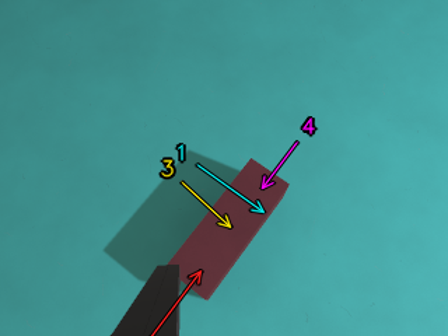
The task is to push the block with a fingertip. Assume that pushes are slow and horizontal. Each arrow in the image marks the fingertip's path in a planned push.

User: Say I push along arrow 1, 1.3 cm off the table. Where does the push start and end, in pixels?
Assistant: From (197, 164) to (263, 212)

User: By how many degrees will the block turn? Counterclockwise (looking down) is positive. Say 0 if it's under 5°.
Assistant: -48
